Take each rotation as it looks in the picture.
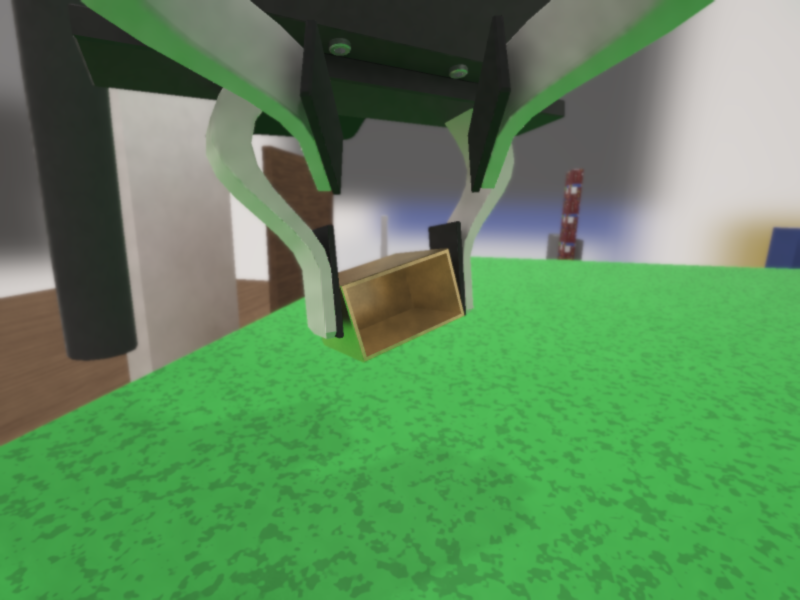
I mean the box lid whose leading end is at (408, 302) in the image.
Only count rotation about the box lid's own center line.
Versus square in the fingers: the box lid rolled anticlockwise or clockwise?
anticlockwise
